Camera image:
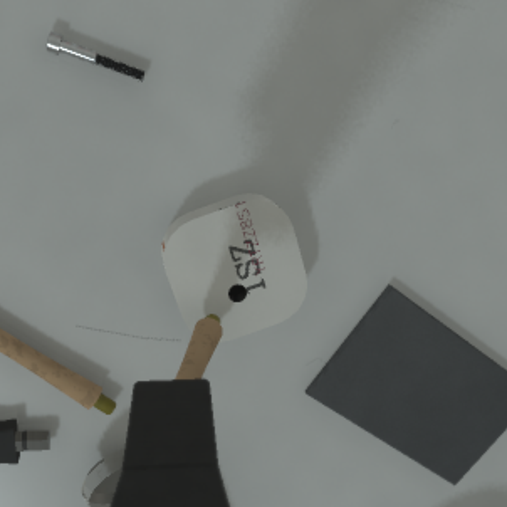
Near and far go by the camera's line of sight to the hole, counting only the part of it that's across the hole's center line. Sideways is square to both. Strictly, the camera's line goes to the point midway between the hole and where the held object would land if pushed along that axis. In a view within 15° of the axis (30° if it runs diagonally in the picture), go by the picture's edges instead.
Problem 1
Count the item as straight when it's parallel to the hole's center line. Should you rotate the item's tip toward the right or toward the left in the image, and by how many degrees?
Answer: Toward the left, 19°
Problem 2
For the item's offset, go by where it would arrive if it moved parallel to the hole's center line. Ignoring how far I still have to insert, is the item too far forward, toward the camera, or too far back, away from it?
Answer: It's too far back.
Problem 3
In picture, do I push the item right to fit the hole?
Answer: Yes
